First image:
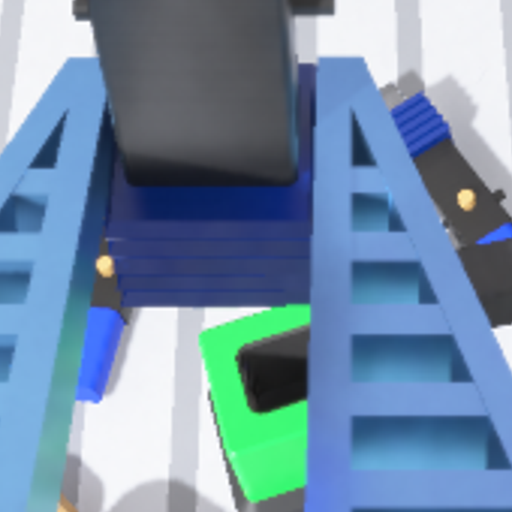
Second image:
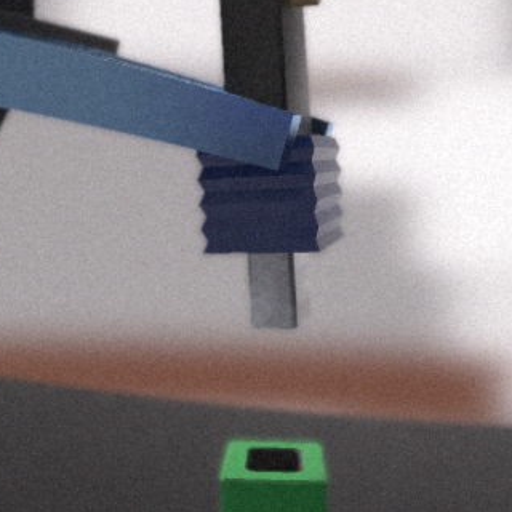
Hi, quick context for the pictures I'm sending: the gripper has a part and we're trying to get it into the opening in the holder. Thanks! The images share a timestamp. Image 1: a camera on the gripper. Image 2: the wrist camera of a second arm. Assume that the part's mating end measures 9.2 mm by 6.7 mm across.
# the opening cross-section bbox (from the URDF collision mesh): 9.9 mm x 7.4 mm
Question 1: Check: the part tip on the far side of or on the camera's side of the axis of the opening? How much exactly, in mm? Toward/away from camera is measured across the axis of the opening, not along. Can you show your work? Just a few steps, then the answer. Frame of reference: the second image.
The second image: tip at (282, 321), opening at (274, 459)
The first image: tip at (231, 276), opening at (291, 366)
Let g be the gap along the axis, d the offset away from the second image's camera, and s the offset to the right in the second image
s ≈ 0.6 mm
In the second image it looks 19.8 mm out along the axis: 0.94 g + 0.34 d = 19.8
In the first image it looks -2.5 mm across the axis (right is positive): -1.0 d + 0.05 s = -2.5
Solving: g = 20.1 mm, d = 2.5 mm
Answer: Far side, 2.5 mm
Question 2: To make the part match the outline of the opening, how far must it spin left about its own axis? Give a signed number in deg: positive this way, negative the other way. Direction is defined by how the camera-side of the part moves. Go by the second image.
-16
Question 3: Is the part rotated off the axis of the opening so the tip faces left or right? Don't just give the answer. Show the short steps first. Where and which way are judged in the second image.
Tip at (282, 321)
30 mm back along its center line: (270, 111)
If it were straight, that would be at (287, 113)
The difference has a component of 16.9 px left
At about 7.05 px/mm, that's 16.9 / 7.05 = 2.4 mm
Its tail end leans asin(2.4 / 30) = 5° that way, so its tip points right
Answer: Right
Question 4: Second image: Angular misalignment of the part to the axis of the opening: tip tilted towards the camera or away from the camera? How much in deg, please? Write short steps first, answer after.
Tip at (282, 321)
30 mm back along its center line: (270, 111)
If it were straight, that would be at (287, 113)
The difference has a component of 3.6 px towards the camera
At about 1.2 px/mm, that's 3.6 / 1.2 = 3.0 mm
Its tail end leans asin(3.0 / 30) = 6° that way, so its tip points away from the camera
Answer: Away, 6 deg
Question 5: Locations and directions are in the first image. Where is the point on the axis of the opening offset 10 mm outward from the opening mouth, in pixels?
(276, 322)
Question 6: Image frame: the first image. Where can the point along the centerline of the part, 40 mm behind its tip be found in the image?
(201, 49)
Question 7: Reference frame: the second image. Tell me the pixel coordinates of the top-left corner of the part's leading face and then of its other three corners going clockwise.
(251, 328), (270, 313), (310, 314), (296, 329)
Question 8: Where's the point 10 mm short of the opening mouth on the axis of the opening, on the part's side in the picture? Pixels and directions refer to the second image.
(276, 393)
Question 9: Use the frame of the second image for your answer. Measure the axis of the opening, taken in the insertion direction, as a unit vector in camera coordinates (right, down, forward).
[-0.02, 1.00, 0.08]
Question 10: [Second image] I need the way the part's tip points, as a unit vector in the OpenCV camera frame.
[0.06, 0.98, 0.18]
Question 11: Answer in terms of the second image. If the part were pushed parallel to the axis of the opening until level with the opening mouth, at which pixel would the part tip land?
(278, 453)
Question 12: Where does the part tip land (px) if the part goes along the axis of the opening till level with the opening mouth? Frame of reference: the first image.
(265, 368)
